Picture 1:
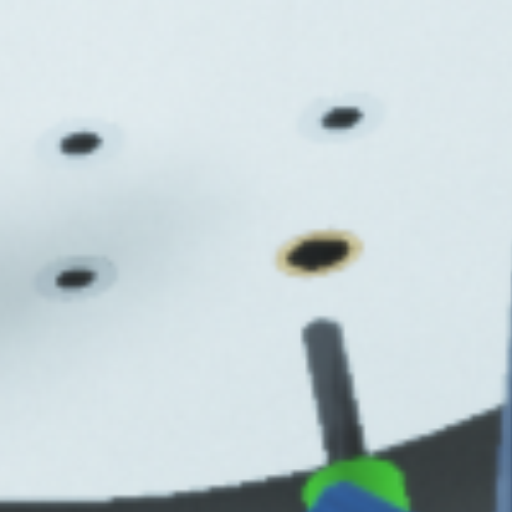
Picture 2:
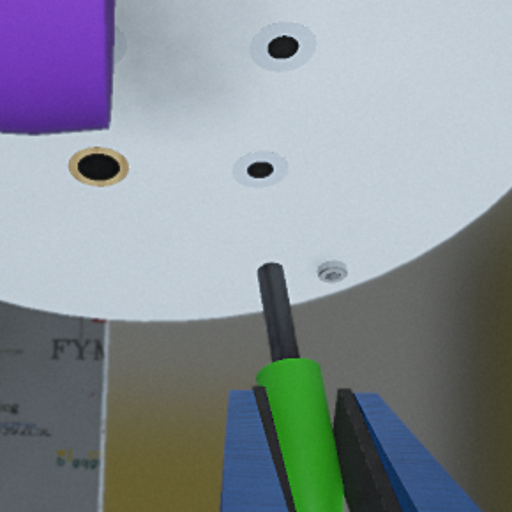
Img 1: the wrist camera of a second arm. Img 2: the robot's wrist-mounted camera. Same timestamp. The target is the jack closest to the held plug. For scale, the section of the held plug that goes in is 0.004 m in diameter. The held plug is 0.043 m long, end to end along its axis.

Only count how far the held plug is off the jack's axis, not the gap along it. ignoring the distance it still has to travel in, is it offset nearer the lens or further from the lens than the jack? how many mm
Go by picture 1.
nearer the lens, 0.9 mm
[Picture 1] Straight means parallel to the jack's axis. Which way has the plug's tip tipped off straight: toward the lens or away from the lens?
Away from the lens, by 5.8°.
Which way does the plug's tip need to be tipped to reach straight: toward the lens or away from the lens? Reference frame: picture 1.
Toward the lens, by 5.8°.
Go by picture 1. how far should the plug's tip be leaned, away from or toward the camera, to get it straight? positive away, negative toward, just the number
-5.8°
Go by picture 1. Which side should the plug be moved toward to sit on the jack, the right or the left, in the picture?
right
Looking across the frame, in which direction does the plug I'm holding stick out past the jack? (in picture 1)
To the left.
